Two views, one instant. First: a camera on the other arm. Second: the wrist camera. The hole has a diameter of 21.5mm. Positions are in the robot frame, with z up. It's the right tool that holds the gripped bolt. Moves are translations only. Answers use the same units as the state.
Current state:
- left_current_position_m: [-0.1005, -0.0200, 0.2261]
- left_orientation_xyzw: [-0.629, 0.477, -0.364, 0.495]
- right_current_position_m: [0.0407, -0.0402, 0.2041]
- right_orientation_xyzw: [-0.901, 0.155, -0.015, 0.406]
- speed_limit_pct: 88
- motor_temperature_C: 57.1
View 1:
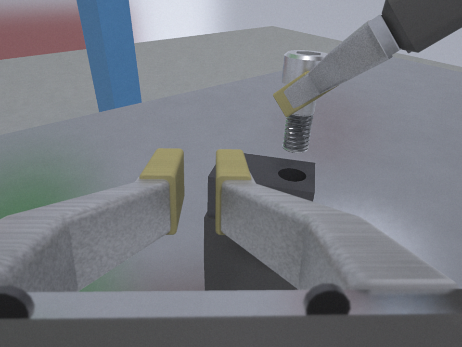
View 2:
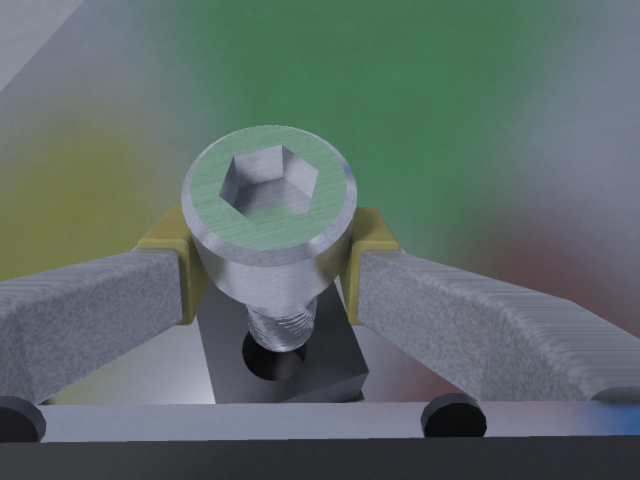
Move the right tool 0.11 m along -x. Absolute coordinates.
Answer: [-0.0693, -0.0402, 0.2041]
